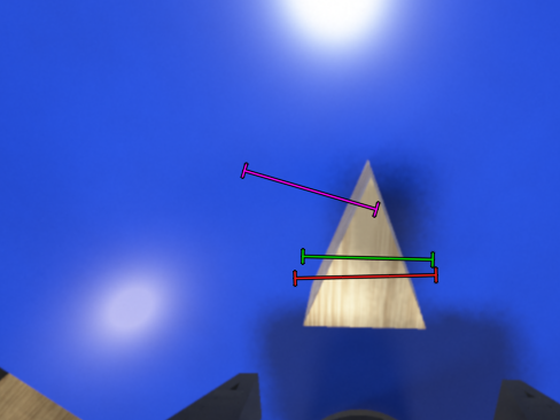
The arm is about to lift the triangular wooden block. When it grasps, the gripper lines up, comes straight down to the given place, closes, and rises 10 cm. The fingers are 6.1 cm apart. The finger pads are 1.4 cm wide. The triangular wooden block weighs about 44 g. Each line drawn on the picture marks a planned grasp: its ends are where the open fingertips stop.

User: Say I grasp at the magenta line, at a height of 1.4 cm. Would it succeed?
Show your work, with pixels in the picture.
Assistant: Open fingertips: [244, 170] and [376, 209]
Way in: a finger hits the triangular wooden block at [374, 243].
Answer: No
